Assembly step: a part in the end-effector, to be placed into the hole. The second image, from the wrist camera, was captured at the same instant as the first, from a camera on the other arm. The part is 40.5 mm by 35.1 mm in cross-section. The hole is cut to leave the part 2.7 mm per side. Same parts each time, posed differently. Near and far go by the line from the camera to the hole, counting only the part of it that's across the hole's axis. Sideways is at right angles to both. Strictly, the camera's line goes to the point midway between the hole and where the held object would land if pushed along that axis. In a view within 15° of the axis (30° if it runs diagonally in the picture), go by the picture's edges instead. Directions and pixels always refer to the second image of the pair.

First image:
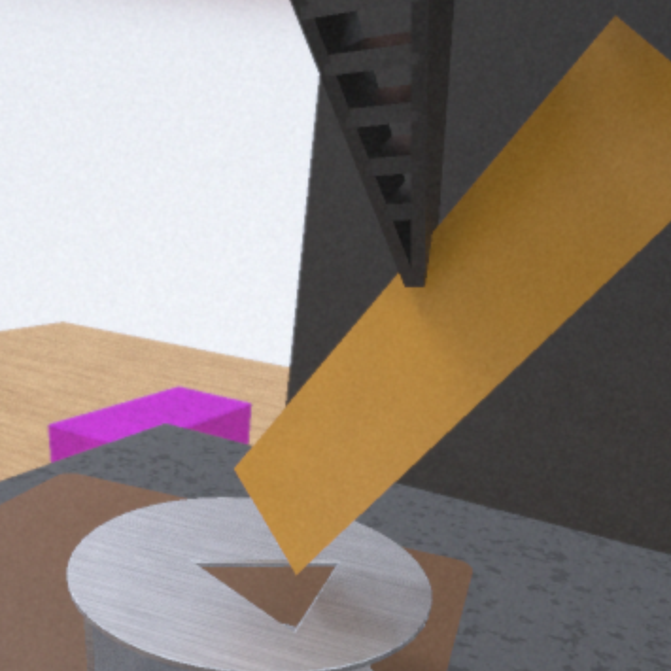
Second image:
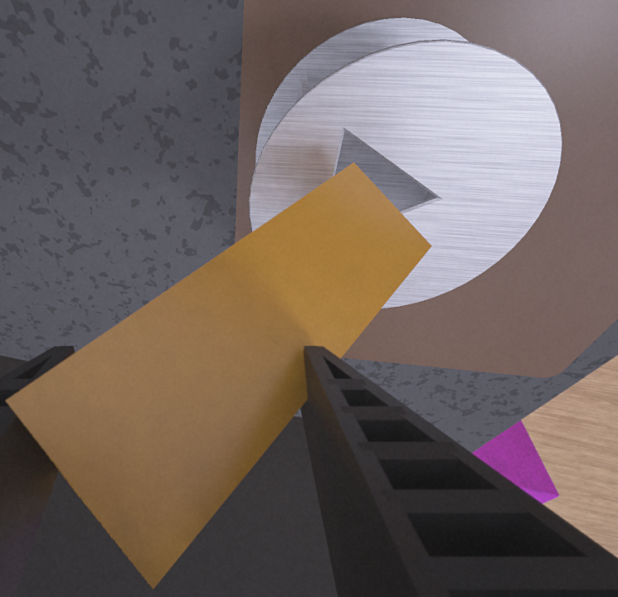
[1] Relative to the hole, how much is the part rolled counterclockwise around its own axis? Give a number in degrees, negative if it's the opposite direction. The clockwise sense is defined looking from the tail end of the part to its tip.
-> 0
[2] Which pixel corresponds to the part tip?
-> [369, 222]
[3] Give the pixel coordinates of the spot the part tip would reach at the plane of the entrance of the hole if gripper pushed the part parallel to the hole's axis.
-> [361, 196]

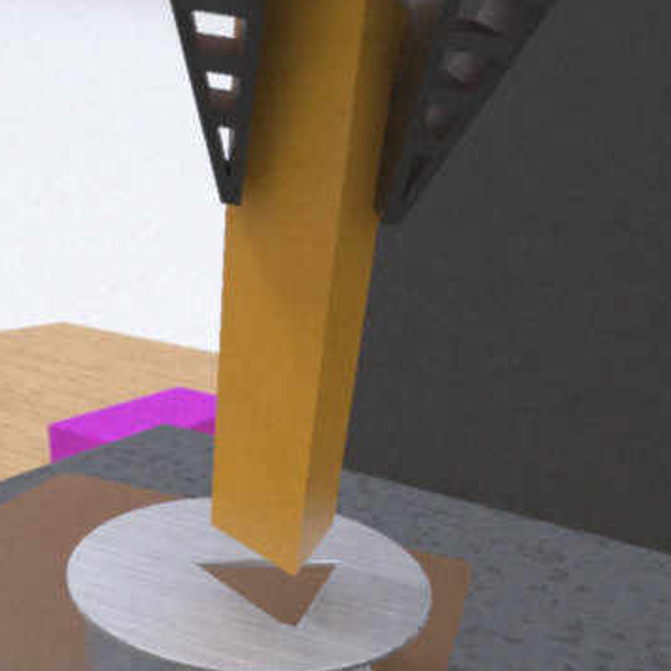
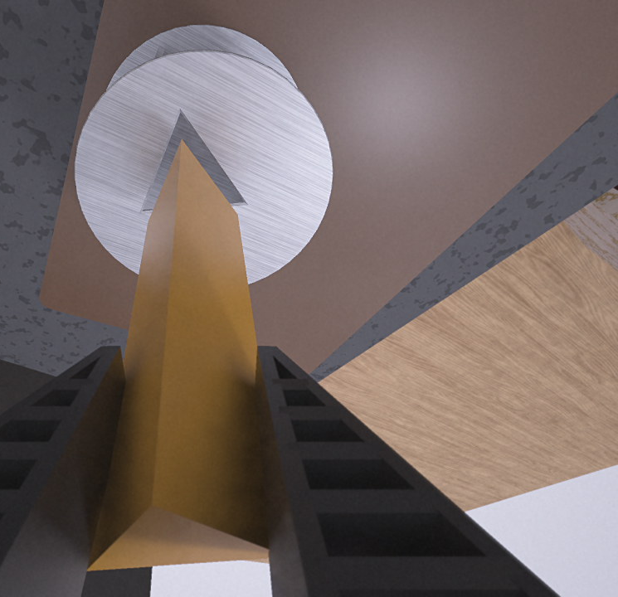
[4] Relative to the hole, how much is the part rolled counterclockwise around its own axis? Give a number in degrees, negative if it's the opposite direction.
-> 0
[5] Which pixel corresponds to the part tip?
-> [189, 194]
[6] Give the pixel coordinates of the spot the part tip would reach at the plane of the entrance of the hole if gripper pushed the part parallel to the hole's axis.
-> [190, 178]

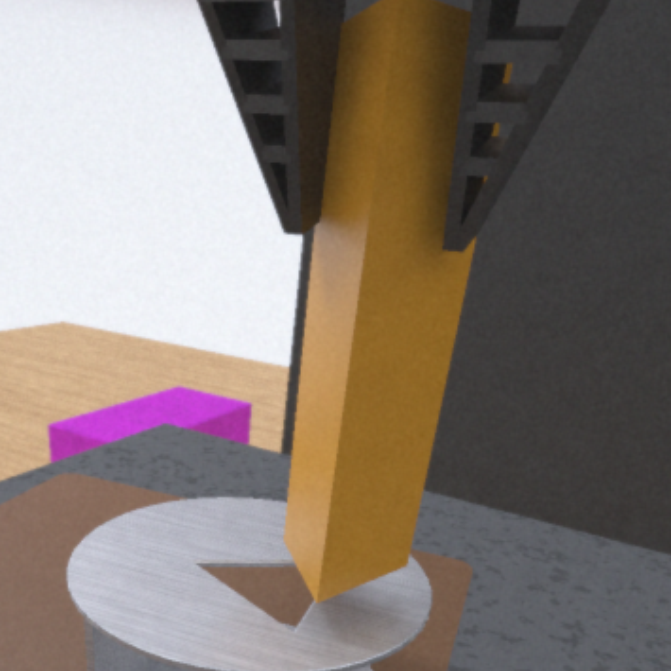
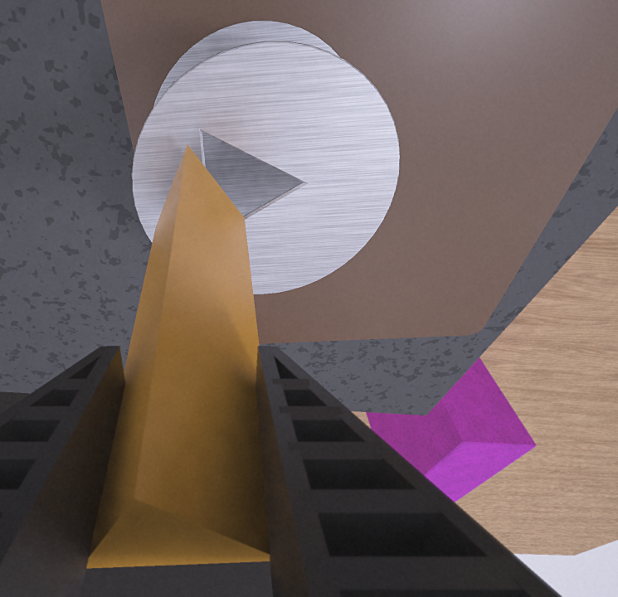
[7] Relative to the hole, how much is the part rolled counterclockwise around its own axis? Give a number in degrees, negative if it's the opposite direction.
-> -28
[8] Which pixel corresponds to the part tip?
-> [196, 198]
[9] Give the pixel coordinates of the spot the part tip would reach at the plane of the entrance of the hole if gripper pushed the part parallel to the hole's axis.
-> [197, 187]
